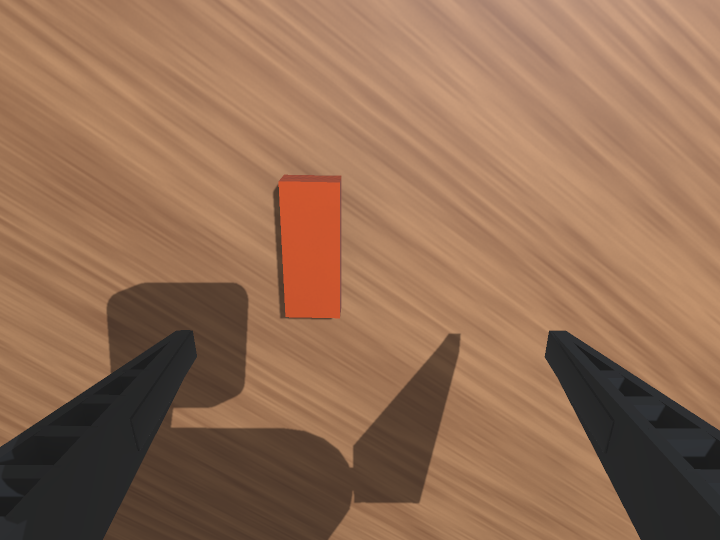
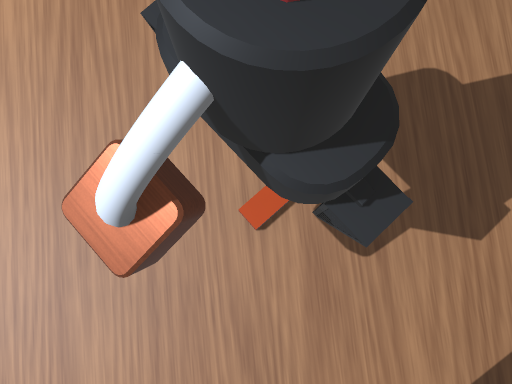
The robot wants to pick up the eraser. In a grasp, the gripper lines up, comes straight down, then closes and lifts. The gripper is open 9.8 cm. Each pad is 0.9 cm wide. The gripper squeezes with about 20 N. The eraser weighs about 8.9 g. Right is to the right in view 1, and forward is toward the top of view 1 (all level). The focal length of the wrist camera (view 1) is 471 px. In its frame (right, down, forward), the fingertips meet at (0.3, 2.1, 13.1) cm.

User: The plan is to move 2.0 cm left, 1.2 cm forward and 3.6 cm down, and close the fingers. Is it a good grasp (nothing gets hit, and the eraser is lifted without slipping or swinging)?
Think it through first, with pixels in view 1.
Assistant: Open fingertips: (167, 256) and (455, 255)
Their height above the table: 1.5 cm
Way in: clear.
Between the pads: nothing. They close 0.4 cm short of it.
Answer: No

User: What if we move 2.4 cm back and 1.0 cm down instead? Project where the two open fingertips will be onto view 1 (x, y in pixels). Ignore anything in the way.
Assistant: (215, 391) and (524, 392)

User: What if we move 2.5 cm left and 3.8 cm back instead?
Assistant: (132, 447) and (446, 449)
